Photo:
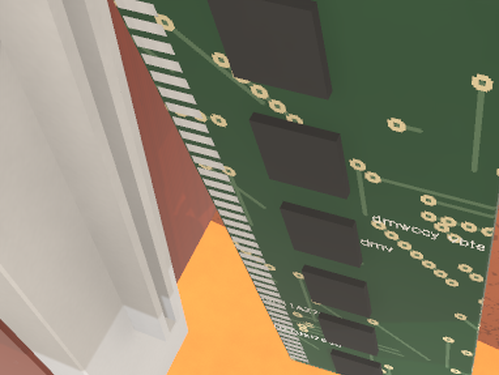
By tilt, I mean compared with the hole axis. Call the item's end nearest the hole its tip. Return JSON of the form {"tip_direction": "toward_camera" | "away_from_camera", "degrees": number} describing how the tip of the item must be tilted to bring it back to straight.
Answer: {"tip_direction": "toward_camera", "degrees": 13}
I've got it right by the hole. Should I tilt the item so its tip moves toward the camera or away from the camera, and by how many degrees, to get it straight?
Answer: Tip toward the camera, 13°
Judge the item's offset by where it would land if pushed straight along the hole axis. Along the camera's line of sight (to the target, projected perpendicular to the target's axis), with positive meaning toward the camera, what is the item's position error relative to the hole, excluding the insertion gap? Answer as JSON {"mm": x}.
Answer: {"mm": -2}
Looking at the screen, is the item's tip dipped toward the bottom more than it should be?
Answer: Yes
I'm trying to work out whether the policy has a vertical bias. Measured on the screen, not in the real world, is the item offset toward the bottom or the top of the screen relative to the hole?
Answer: Top
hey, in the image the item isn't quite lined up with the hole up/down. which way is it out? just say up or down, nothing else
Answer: up
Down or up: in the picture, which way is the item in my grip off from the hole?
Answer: up
